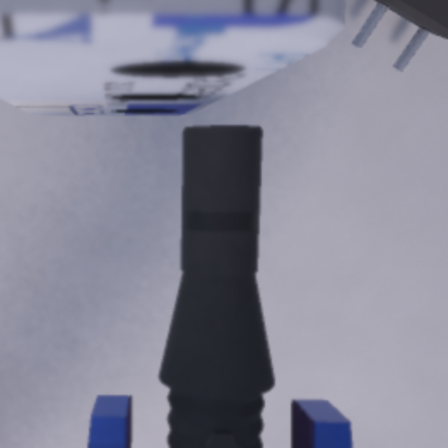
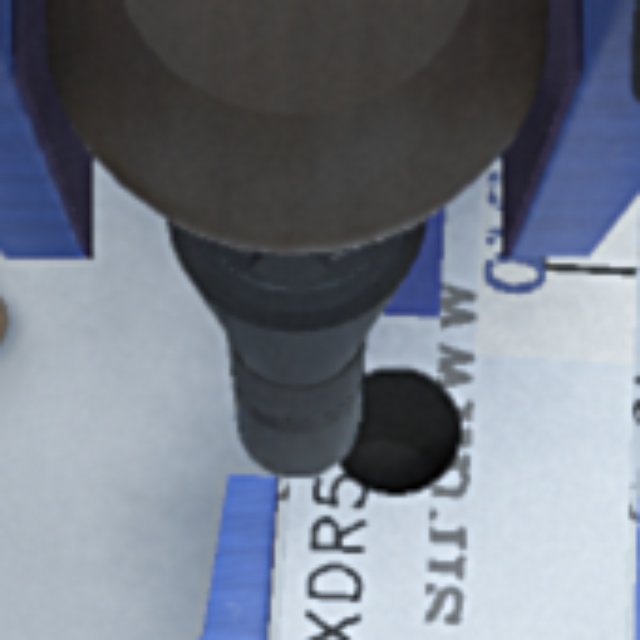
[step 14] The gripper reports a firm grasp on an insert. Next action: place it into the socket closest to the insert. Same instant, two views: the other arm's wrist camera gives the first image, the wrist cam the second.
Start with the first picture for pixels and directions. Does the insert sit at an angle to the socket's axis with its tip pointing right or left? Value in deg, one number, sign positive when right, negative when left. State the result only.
0
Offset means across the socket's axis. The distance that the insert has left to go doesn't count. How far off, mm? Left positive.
-10.9 mm
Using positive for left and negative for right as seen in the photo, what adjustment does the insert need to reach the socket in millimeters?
+10.9 mm
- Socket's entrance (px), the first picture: (156, 97)
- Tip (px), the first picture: (222, 127)
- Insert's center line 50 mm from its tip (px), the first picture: (215, 418)
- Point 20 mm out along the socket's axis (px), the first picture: (154, 218)
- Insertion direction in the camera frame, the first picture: [0.00, -0.99, -0.17]
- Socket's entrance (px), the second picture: (395, 431)
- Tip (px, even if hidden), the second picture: (297, 422)
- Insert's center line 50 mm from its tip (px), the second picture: (296, 150)
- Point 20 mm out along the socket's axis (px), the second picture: (410, 349)
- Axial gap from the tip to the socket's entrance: 4.9 mm
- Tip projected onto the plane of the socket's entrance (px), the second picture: (297, 440)
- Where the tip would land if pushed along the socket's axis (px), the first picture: (223, 96)
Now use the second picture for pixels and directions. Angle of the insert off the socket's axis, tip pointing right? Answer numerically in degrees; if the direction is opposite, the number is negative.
0
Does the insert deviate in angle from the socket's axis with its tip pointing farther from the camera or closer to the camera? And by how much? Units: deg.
Farther, 1 degree
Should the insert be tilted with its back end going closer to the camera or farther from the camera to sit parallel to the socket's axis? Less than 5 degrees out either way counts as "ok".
ok
